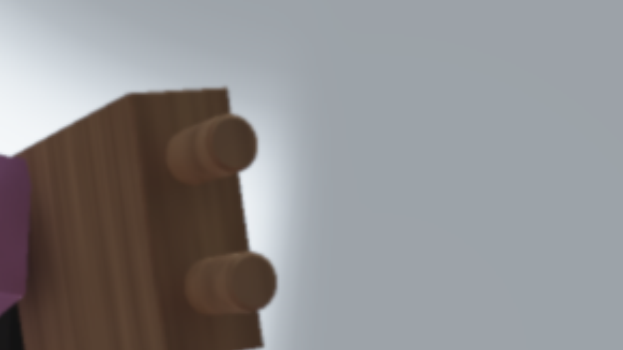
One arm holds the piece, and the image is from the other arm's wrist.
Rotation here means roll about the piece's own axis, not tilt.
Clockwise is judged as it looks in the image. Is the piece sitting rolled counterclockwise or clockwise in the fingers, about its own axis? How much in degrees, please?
16° counterclockwise
